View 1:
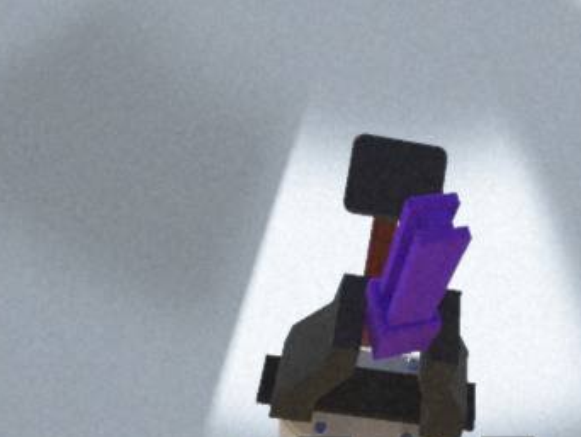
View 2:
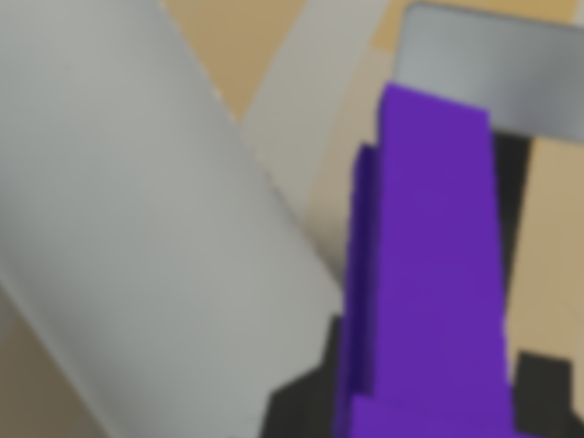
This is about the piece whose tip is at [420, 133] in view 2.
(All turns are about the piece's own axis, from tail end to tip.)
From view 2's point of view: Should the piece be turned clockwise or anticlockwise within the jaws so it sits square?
Anticlockwise
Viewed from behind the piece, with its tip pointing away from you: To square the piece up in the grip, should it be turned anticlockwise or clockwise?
Anticlockwise
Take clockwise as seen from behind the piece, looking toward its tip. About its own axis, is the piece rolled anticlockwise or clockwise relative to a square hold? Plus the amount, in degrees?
19 deg clockwise
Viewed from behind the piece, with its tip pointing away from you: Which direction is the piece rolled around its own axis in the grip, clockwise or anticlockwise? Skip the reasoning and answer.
Clockwise
